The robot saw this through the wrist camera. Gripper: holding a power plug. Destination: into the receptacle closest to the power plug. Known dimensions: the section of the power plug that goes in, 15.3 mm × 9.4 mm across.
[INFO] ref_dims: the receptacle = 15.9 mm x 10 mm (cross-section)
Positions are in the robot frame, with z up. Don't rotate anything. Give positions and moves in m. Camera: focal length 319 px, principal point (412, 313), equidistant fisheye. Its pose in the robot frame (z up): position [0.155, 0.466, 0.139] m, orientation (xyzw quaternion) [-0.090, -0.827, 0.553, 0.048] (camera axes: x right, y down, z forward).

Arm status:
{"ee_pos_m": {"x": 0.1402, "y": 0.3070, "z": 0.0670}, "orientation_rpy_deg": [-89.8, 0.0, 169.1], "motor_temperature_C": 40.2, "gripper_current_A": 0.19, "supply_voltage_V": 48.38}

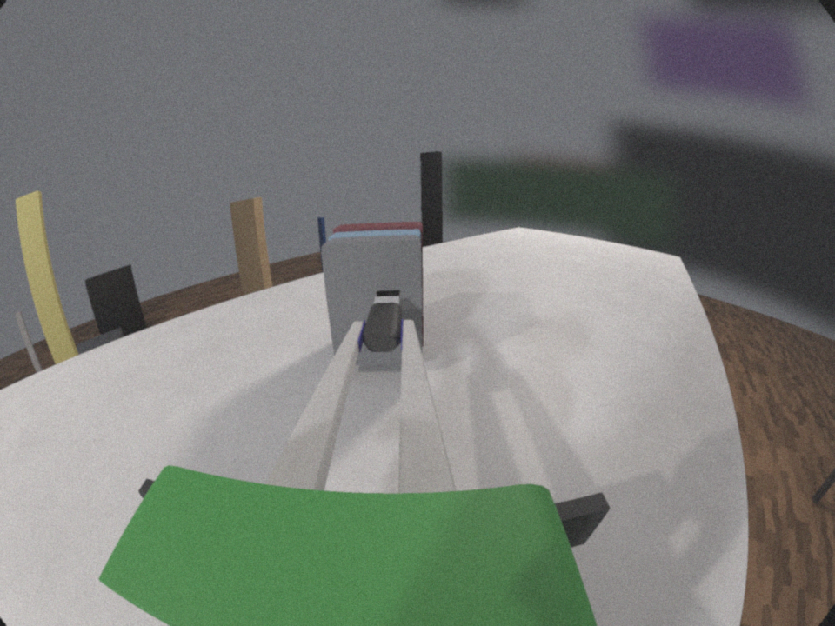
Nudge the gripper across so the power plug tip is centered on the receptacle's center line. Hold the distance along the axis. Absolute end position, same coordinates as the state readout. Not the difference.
{"x": 0.1404, "y": 0.3070, "z": 0.0668}
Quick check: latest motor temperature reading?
40.2 C
